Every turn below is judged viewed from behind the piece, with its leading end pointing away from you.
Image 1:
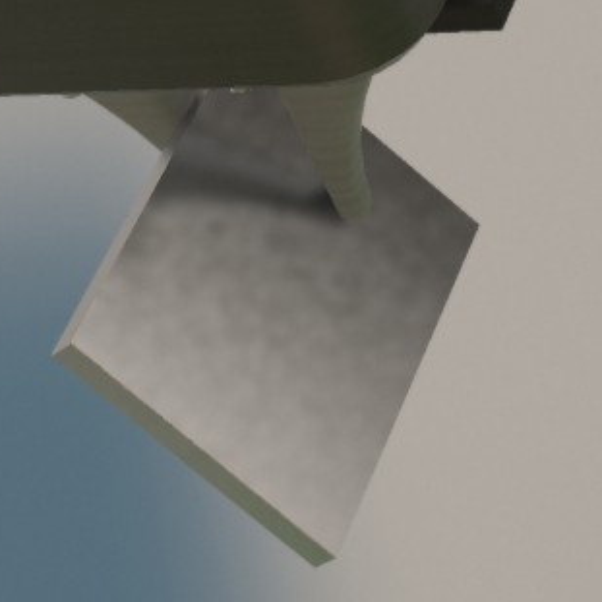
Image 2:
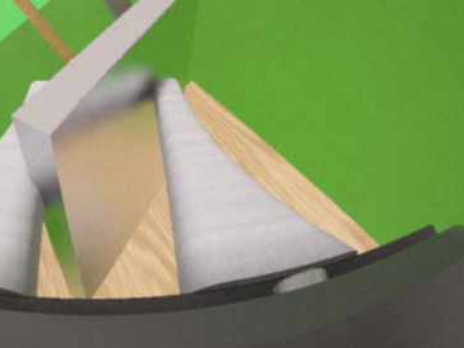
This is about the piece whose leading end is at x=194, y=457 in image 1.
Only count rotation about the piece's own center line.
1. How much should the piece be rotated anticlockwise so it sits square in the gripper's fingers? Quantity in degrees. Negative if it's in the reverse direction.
31
